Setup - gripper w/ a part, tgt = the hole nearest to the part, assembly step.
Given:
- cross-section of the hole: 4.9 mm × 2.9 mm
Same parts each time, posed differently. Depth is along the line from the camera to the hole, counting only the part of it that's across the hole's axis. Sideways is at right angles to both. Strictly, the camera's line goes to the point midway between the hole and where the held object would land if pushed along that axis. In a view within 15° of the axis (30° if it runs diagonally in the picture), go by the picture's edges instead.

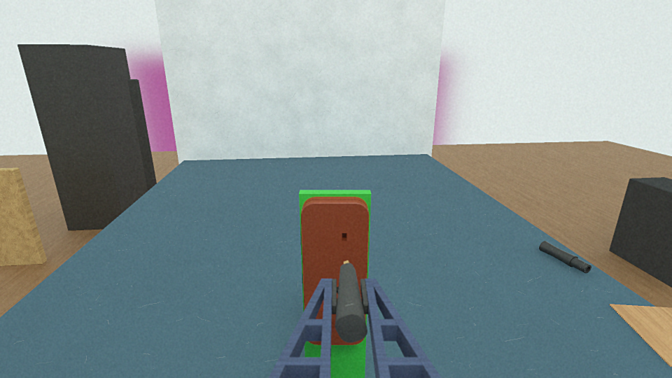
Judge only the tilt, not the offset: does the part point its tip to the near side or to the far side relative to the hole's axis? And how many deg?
0°

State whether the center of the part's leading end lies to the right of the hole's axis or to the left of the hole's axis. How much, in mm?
1 mm right

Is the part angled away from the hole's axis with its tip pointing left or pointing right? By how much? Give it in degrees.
0°
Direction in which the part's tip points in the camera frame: [0.00, -0.33, 0.94]
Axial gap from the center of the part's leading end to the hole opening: 26 mm

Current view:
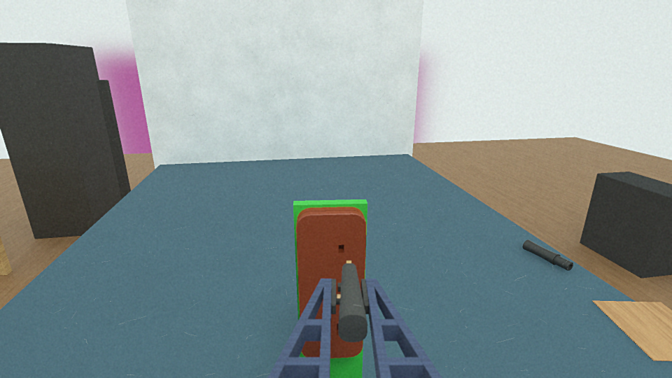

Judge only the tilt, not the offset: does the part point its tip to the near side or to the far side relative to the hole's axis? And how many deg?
1° to the far side

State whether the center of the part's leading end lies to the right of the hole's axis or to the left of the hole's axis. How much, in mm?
2 mm right

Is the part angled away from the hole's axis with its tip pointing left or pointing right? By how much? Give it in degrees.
4° right
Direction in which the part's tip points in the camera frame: [0.00, -0.33, 0.94]
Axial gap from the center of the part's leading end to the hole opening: 19 mm

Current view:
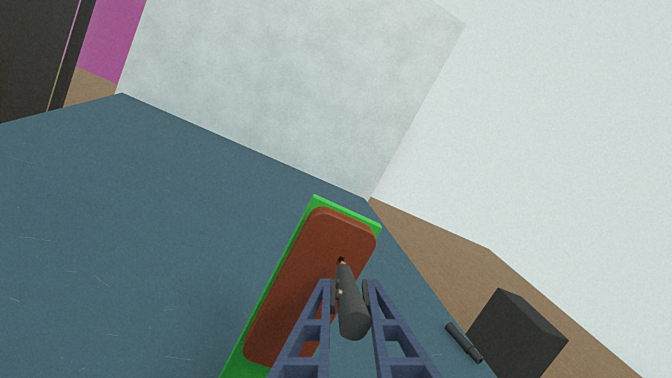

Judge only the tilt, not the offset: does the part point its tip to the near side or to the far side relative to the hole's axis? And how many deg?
0°

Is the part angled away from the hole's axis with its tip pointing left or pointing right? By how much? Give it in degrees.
0°
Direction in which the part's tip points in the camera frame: [-0.10, -0.30, 0.95]
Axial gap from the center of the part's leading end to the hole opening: 8 mm

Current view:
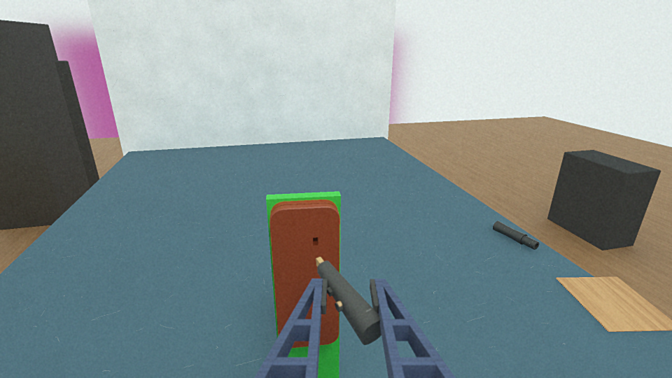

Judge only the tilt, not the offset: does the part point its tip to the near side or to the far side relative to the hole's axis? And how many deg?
13° to the near side

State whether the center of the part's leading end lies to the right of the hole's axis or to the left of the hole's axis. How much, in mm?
0 mm

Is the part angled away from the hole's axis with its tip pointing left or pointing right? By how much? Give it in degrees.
23° left
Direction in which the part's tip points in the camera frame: [-0.52, -0.48, 0.71]
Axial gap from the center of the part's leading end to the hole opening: 24 mm

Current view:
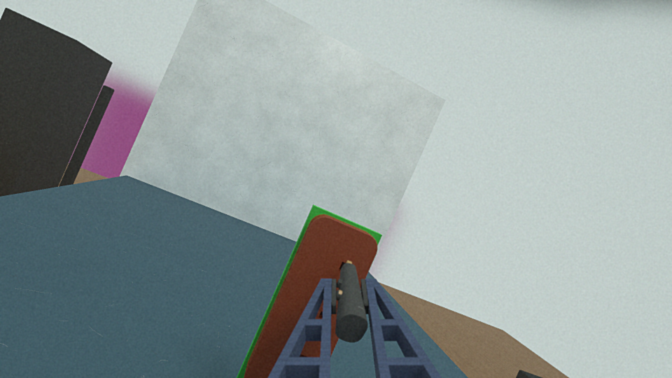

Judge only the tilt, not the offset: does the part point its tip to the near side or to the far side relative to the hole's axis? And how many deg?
11° to the near side

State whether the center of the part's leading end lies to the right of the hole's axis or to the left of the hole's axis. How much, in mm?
3 mm right

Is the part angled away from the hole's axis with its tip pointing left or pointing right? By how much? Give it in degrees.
13° right
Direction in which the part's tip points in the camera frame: [0.00, -0.33, 0.94]
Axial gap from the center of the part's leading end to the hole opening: 8 mm
